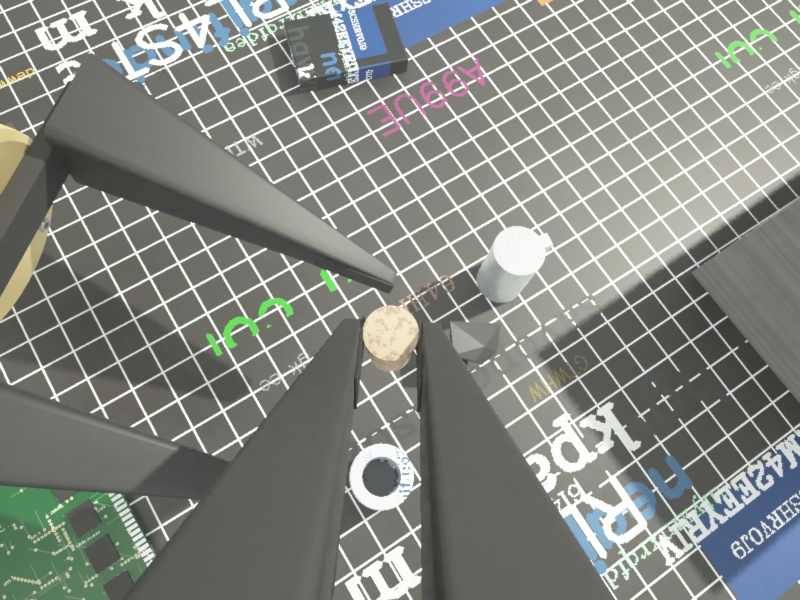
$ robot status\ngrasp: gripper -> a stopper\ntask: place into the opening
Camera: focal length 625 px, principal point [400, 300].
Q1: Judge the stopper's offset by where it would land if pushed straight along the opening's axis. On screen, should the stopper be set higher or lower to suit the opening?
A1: lower
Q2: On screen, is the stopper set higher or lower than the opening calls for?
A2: higher
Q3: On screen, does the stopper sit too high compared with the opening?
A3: Yes
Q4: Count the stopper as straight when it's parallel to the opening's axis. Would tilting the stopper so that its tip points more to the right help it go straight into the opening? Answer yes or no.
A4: no
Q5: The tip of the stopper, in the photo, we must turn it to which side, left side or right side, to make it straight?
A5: left
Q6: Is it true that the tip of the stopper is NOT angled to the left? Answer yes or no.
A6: yes
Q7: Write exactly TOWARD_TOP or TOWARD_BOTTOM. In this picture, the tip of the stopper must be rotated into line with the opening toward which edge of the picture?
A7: TOWARD_BOTTOM
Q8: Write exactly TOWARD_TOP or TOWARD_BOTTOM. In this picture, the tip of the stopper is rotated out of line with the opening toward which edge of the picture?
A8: TOWARD_TOP
